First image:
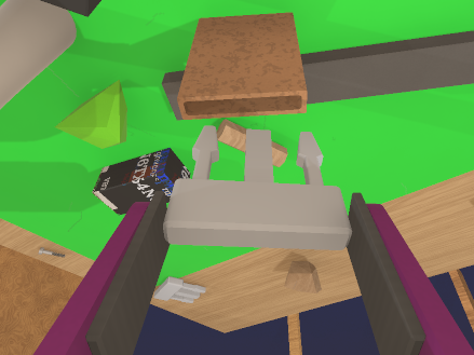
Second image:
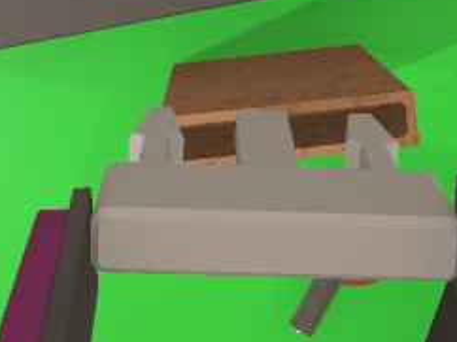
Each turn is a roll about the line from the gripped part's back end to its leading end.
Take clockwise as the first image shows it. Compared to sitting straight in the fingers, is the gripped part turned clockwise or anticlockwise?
Clockwise
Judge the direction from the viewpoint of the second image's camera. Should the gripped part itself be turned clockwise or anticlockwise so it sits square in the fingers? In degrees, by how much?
4° anticlockwise
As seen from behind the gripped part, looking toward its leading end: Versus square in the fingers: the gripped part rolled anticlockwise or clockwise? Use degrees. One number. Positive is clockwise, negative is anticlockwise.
4
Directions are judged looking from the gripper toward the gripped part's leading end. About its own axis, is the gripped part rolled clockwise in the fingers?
Yes
